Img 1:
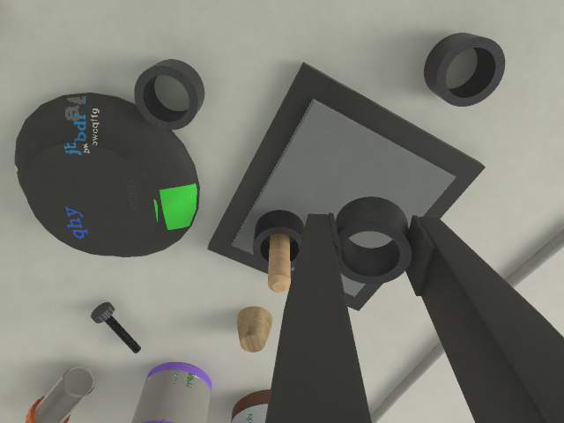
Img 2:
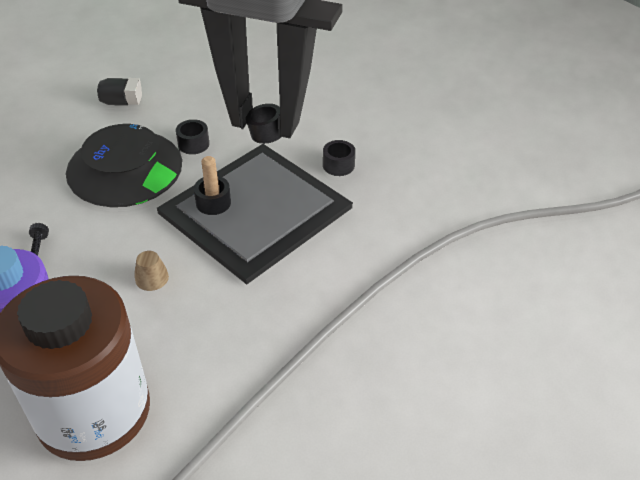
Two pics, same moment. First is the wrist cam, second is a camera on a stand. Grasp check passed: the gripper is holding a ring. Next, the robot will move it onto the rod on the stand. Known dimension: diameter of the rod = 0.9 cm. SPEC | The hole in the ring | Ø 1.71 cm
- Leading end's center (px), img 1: [370, 227]
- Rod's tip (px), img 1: [279, 287]
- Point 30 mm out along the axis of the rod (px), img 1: [278, 351]
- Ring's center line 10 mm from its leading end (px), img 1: [370, 245]
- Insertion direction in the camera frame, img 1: [0.01, -0.52, 0.85]
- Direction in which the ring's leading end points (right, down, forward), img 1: [0.21, -0.54, 0.82]
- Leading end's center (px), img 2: [268, 132]
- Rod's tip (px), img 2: [208, 158]
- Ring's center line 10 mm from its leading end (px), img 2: [265, 120]
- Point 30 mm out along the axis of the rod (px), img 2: [203, 120]
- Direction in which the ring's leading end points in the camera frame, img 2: [0.19, 0.70, 0.69]
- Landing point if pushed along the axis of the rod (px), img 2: [269, 138]
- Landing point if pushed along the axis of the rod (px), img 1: [367, 219]
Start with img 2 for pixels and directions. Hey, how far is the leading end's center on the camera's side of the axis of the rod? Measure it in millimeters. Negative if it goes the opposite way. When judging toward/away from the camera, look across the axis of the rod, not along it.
-15.8
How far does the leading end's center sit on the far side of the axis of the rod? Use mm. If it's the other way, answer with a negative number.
15.8
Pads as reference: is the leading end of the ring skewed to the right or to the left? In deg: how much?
11° right
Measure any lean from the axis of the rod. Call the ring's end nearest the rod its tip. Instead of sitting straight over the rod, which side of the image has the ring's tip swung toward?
Right
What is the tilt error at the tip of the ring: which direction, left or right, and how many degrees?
Right, 11°
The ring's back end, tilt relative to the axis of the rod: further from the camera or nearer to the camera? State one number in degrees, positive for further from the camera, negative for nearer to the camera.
3
